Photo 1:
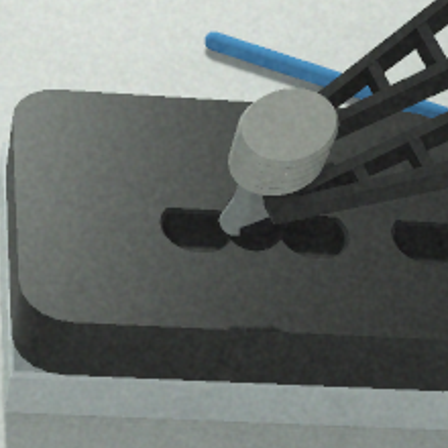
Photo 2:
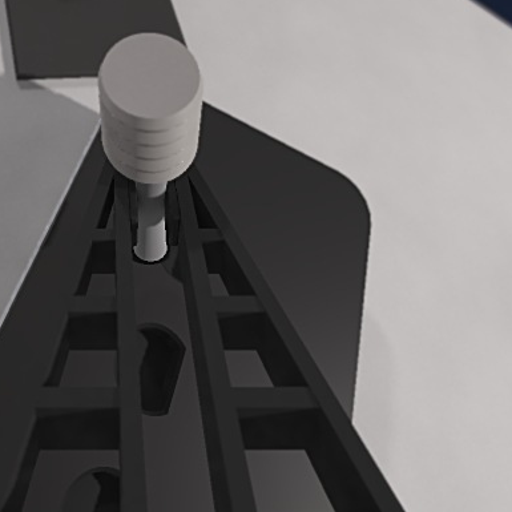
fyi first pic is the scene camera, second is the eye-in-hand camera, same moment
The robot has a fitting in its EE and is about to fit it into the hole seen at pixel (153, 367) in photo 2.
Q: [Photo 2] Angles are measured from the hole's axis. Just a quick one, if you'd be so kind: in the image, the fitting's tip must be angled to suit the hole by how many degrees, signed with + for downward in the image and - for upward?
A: -21°
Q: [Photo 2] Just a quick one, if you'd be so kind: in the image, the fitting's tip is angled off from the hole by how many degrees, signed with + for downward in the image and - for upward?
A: +21°
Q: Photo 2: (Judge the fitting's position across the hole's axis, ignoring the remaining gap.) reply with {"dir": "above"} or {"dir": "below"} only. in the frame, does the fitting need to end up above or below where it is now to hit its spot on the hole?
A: {"dir": "below"}
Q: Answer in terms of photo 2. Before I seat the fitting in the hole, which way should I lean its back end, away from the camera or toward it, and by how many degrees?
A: Away from the camera, by 9 degrees.
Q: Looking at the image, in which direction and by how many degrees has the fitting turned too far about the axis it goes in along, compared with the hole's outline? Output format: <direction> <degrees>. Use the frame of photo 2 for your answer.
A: counterclockwise 22
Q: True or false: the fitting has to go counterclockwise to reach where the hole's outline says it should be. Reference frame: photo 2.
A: False.
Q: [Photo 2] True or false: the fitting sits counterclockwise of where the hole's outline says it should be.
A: True.
